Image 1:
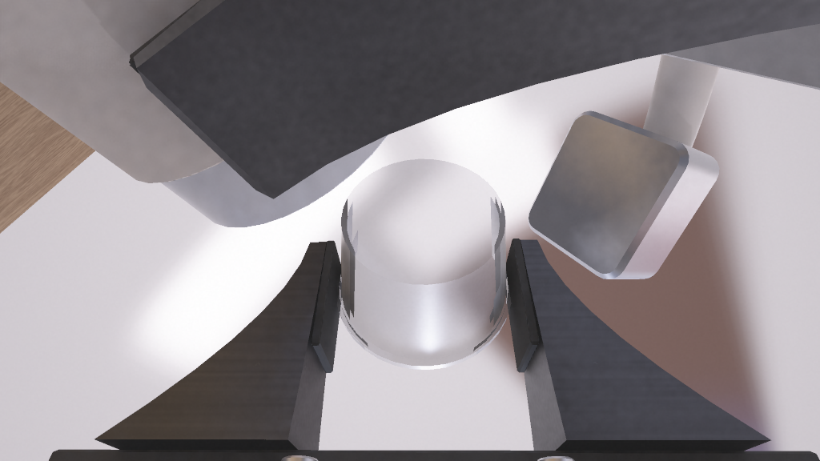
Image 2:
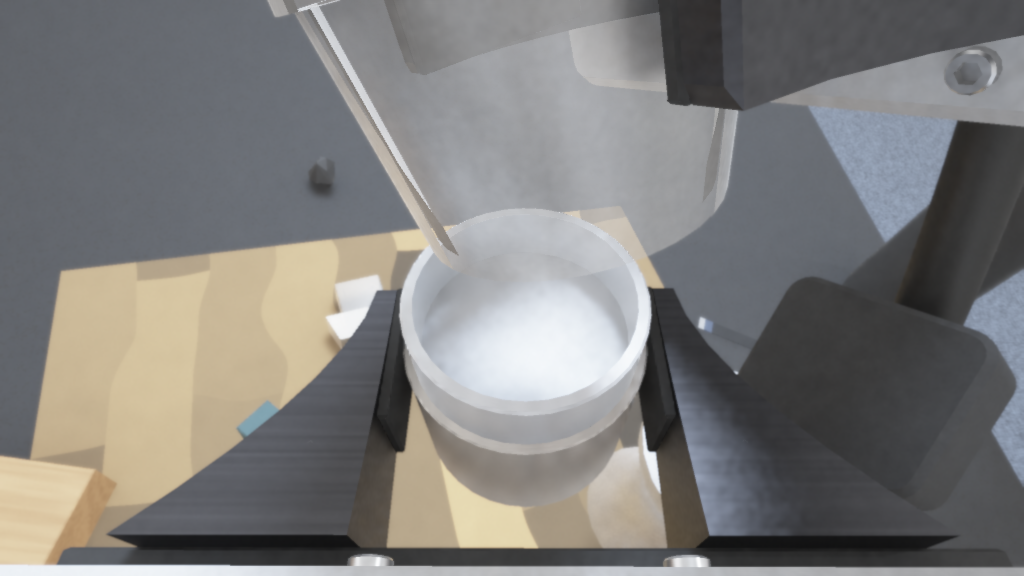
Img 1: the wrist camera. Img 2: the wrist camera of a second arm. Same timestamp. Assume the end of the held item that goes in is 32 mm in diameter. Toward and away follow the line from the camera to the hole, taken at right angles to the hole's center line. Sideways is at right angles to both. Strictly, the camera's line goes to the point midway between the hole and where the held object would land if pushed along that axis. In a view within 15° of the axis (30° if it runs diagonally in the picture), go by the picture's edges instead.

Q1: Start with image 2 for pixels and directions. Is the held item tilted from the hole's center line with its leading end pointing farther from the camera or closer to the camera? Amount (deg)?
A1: 19.7 degrees closer
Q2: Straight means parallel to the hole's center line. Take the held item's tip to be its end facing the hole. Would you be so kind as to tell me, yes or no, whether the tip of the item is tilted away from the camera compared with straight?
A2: No
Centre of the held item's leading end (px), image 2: (570, 198)
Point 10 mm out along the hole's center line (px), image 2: (524, 256)
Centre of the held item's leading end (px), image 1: (422, 214)
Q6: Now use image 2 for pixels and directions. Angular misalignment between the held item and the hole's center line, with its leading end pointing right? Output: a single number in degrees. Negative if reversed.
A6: 14.5
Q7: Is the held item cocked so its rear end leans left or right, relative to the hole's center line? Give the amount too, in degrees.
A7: 14.5 degrees left
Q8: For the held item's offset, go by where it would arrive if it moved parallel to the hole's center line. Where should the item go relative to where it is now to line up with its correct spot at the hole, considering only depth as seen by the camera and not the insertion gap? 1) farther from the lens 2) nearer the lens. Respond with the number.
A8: 1
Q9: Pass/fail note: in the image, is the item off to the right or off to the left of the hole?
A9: Off to the right
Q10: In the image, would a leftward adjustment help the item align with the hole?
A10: Yes
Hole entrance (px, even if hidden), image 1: (300, 124)
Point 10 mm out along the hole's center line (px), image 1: (335, 166)
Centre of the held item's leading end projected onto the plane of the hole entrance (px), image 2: (557, 332)
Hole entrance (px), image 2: (524, 296)
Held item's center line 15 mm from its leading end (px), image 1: (423, 258)
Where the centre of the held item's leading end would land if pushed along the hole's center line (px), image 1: (345, 105)
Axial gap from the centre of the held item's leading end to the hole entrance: 28 mm
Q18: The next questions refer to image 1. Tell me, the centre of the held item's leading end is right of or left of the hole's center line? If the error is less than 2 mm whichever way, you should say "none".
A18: Right
